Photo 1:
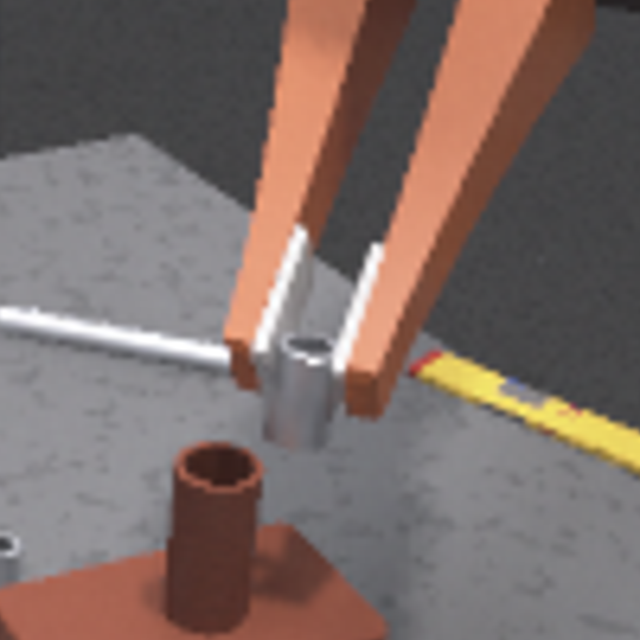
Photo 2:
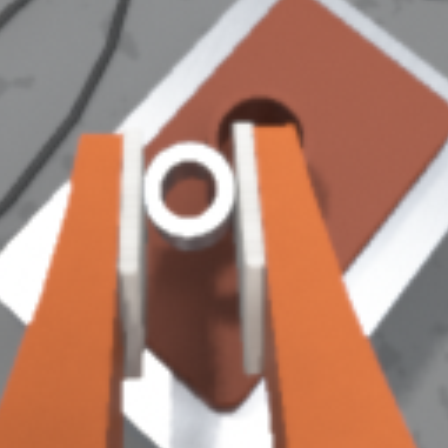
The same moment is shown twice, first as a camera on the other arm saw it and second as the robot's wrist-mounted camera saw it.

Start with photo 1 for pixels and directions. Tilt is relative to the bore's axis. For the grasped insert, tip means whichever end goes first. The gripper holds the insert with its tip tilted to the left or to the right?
The tip is tilted to the left.
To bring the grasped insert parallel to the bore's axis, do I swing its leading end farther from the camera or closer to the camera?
farther
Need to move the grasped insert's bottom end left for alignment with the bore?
yes
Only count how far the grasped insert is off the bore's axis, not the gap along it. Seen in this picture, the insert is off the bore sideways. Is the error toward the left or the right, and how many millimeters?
Toward the right, 11 mm
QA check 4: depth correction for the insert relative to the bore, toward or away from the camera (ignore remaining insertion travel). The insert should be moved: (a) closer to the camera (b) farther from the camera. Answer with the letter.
a
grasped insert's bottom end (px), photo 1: (294, 436)
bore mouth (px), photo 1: (219, 465)
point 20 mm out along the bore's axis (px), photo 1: (230, 355)
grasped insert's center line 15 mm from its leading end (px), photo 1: (309, 351)
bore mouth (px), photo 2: (260, 138)
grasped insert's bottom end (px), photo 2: (192, 206)
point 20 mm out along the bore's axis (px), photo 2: (268, 89)
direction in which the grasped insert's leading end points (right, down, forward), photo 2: [-0.06, 0.35, 0.94]
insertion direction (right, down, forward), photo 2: [-0.07, 0.45, 0.89]
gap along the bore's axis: 3 mm
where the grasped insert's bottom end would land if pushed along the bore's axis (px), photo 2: (192, 212)
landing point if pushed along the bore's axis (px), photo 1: (293, 451)
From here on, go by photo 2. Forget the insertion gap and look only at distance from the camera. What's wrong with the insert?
Too close to the camera.
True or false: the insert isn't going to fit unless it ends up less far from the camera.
False
